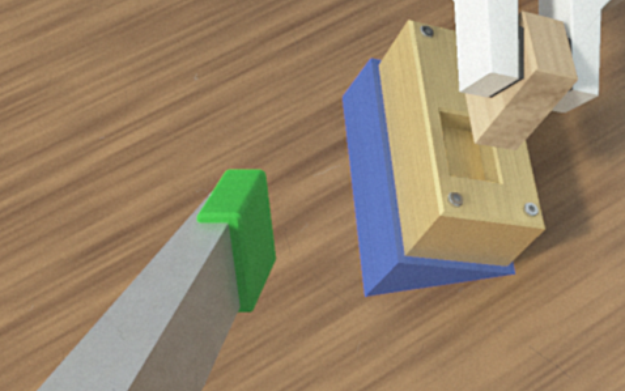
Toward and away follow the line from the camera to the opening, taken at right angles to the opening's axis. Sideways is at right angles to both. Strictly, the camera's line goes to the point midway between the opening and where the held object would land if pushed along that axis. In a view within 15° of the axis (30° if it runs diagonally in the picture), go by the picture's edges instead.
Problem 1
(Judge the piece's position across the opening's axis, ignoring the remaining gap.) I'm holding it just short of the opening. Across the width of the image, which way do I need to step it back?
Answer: To the right.
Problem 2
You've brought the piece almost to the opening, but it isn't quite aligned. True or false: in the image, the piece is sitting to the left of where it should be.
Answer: True
